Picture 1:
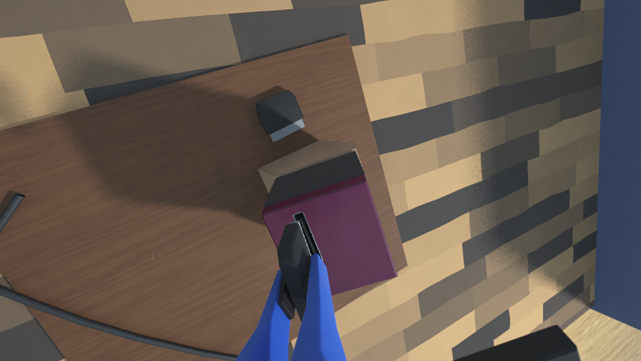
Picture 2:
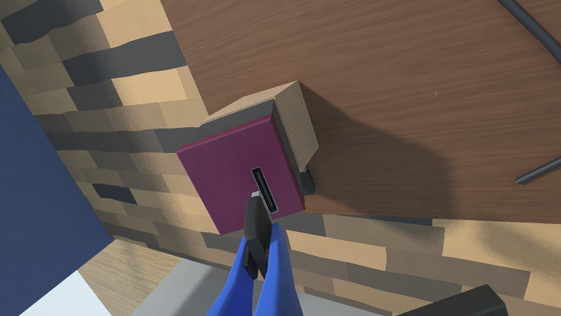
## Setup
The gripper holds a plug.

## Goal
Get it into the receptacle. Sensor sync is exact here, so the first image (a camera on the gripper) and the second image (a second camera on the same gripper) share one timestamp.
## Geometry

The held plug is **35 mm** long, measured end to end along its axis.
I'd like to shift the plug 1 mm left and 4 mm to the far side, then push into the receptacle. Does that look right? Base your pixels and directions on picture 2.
Not yet. That move goes the wrong way. Tilt the plug's tail end 4° to the near side, pivoting on its leading end. Shift the plug 1 mm left and 4 mm to the near side. Then slide it straight in.
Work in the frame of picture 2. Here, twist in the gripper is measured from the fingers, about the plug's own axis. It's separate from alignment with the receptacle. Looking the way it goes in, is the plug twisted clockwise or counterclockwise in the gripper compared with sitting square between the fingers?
It's twisted clockwise in the gripper.
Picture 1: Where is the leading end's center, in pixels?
[304, 249]
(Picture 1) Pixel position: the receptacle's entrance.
[308, 238]
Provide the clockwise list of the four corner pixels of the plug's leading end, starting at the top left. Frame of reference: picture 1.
[289, 222], [298, 220], [319, 275], [310, 278]
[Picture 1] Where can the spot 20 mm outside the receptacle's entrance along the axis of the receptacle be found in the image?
[306, 259]
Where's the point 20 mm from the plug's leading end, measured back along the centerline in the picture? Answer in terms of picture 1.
[301, 272]
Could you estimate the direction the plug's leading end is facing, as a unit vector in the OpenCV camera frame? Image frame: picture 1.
[0.02, -0.26, 0.96]
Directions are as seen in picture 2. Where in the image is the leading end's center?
[265, 214]
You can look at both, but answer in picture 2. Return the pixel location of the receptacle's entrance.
[265, 191]
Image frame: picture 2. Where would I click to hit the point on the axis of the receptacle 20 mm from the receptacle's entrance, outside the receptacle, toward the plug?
[263, 208]
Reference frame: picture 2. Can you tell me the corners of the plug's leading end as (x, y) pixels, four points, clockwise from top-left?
[251, 192], [259, 190], [278, 233], [270, 235]
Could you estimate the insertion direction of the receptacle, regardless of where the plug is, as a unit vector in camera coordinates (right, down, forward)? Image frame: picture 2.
[-0.01, -0.37, 0.93]
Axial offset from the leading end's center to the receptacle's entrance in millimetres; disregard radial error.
19 mm
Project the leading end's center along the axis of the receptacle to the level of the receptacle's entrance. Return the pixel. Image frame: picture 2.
[266, 197]
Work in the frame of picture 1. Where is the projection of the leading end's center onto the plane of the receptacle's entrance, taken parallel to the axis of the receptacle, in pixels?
[306, 231]
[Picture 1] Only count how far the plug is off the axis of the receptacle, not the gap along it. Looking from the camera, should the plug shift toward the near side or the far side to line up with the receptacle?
Far side
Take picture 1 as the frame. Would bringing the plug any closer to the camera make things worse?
Yes
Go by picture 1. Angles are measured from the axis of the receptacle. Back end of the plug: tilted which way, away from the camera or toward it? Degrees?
Toward the camera, 4°
